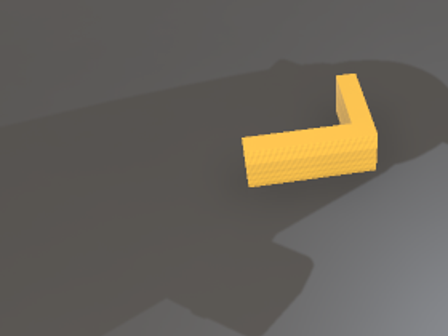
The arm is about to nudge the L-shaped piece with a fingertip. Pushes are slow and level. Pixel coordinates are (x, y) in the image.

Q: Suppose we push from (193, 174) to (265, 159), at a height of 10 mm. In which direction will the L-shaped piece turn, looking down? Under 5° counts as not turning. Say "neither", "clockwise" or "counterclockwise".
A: neither
